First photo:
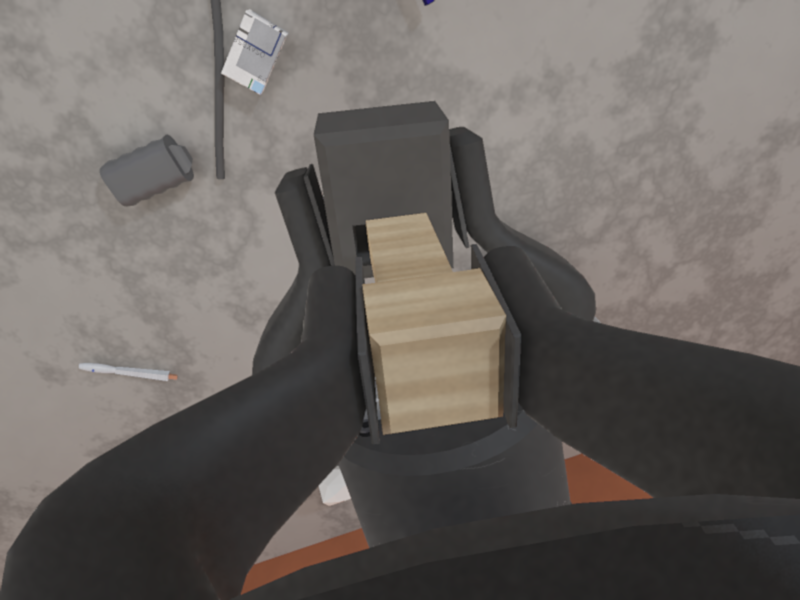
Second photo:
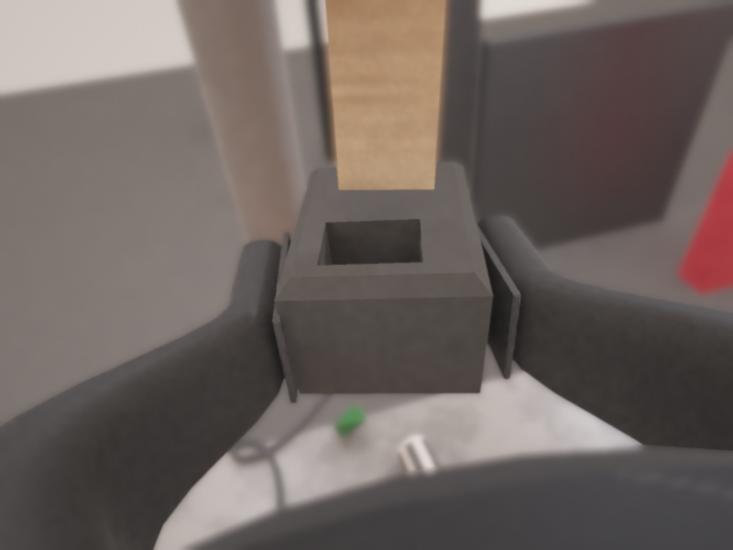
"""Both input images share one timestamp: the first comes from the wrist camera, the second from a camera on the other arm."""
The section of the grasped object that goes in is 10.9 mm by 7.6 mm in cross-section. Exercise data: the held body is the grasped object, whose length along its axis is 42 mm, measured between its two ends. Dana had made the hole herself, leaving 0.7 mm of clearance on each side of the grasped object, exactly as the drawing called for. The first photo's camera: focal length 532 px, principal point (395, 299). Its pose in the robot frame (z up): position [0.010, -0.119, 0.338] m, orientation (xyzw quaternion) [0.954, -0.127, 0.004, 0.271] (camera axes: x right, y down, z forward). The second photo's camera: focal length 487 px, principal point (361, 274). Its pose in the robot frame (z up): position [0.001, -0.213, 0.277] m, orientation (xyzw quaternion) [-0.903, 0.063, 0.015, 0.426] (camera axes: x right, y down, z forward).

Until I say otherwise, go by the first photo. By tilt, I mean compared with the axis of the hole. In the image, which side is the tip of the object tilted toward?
Left
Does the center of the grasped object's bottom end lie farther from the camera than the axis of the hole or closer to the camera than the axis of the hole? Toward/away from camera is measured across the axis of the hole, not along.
closer
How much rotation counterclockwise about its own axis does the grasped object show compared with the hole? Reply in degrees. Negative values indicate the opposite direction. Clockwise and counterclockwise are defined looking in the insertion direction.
0.0
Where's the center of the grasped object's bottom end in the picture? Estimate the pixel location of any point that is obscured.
(397, 236)
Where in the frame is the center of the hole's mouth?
(386, 243)
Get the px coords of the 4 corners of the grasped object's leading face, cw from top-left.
(366, 220), (426, 213), (428, 250), (370, 258)
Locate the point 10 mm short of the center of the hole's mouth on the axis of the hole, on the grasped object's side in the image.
(389, 266)
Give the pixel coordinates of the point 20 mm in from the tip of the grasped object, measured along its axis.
(414, 290)
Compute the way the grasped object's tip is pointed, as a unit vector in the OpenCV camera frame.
[-0.12, -0.51, 0.85]
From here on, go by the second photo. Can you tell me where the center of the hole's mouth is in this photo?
(371, 241)
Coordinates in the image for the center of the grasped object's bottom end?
(386, 173)
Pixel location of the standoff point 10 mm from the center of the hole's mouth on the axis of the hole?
(364, 167)
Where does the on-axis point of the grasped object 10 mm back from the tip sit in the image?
(386, 89)
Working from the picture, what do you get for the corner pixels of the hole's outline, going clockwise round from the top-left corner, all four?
(325, 222), (420, 218), (422, 262), (317, 265)
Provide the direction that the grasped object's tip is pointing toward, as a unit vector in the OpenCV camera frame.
[0.04, 0.77, 0.64]
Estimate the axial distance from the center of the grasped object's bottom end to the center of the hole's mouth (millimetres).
6.8
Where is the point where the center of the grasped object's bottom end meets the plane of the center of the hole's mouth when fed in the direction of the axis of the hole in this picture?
(389, 220)
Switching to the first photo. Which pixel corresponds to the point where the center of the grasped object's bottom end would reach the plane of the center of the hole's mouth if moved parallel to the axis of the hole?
(395, 221)
